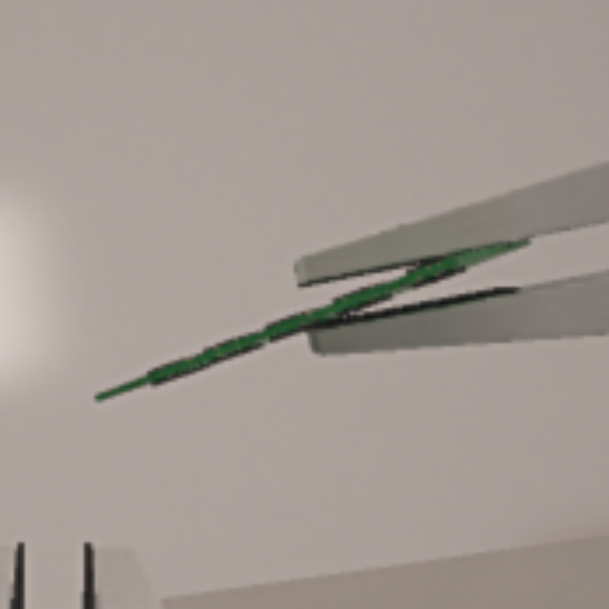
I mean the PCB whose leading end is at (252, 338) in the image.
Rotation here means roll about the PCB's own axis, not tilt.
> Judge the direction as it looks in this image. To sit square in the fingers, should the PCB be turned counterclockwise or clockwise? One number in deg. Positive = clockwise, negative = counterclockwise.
11
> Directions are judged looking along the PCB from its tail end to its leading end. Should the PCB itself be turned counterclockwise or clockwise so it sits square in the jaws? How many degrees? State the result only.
Counterclockwise, 11°
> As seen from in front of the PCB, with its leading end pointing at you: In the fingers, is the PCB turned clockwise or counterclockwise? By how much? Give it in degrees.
Counterclockwise, 11°
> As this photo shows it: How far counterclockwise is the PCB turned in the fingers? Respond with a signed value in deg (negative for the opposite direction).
11
